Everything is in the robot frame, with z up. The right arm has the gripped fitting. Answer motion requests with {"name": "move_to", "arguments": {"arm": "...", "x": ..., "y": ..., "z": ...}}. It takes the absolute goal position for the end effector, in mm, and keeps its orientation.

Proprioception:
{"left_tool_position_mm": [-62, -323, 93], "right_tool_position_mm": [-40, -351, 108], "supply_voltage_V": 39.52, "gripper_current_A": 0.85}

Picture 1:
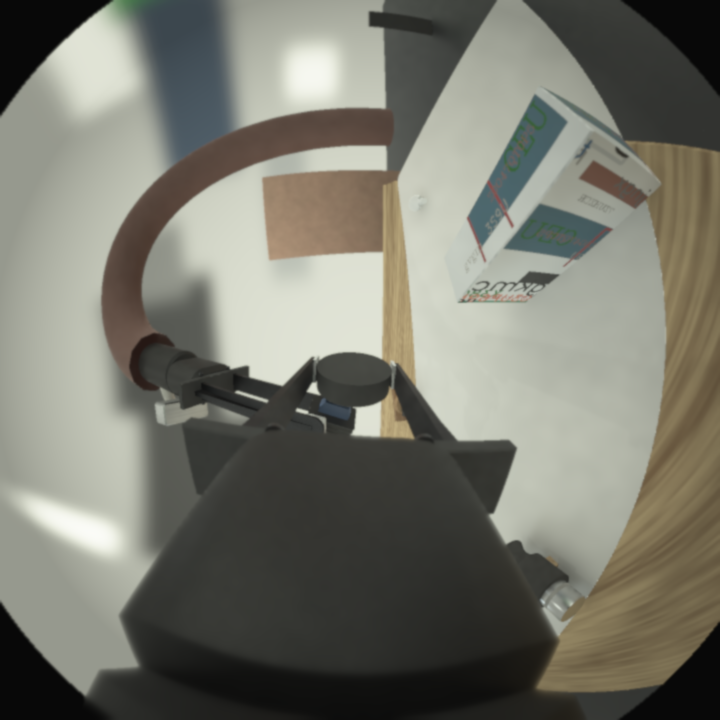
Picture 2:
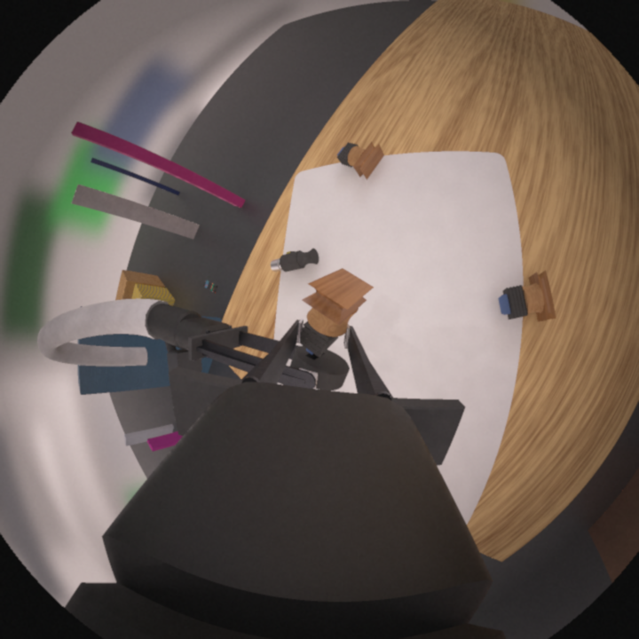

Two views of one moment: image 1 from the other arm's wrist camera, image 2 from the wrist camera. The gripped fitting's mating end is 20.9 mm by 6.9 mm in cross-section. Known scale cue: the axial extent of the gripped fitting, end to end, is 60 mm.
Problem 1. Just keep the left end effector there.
{"name": "move_to", "arguments": {"arm": "left", "x": -62, "y": -323, "z": 93}}
